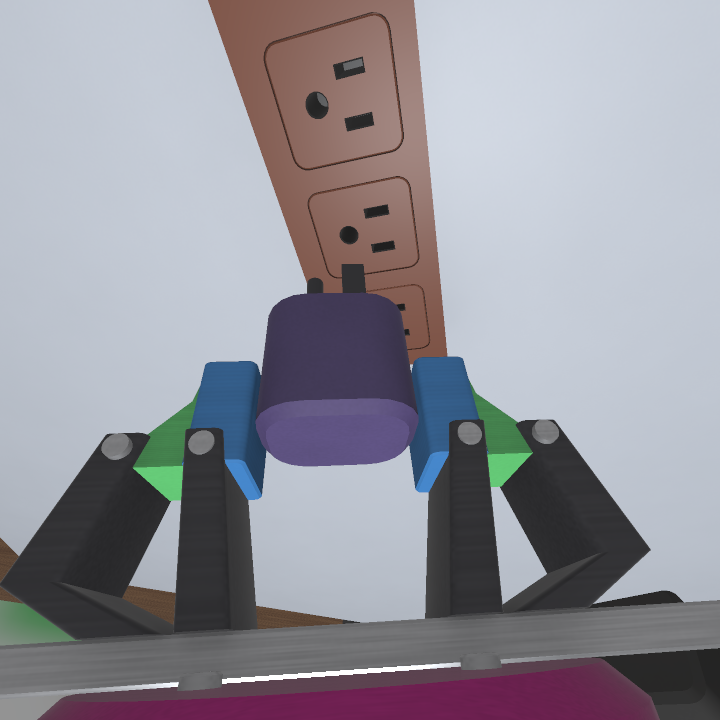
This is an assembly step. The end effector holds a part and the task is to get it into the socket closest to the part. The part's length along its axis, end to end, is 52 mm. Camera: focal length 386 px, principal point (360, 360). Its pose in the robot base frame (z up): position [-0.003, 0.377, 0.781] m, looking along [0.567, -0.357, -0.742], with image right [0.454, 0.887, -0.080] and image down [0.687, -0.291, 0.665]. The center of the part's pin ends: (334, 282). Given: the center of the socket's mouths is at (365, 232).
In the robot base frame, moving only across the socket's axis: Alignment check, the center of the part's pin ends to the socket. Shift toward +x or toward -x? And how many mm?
+x, 0.2 mm
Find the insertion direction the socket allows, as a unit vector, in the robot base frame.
[0.00, 0.00, -1.00]
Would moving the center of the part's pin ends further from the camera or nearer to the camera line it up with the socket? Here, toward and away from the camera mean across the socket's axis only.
nearer
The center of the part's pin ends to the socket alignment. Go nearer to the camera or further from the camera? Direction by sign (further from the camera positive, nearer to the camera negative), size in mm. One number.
-4.8
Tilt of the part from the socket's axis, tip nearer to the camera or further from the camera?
nearer
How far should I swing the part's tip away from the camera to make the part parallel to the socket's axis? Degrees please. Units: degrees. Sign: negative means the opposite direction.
9
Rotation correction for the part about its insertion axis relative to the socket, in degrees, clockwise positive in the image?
-15
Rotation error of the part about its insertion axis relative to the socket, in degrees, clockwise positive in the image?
+15
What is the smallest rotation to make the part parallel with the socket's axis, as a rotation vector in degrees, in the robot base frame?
[2, -13, 0]
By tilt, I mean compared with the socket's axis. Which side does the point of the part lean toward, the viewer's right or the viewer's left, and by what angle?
The viewer's left, 10°
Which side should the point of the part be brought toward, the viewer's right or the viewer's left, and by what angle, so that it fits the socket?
The viewer's right, 10°
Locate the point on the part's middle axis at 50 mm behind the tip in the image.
(338, 434)
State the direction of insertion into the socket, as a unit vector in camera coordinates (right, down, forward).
[0.08, -0.67, 0.74]
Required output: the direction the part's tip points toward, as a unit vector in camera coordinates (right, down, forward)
[-0.05, -0.79, 0.60]
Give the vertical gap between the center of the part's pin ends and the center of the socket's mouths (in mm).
28.4 mm
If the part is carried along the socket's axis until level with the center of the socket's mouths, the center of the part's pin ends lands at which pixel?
(345, 241)
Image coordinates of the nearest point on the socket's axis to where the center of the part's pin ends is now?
(358, 273)
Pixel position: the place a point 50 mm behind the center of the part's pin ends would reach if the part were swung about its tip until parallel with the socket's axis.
(303, 409)
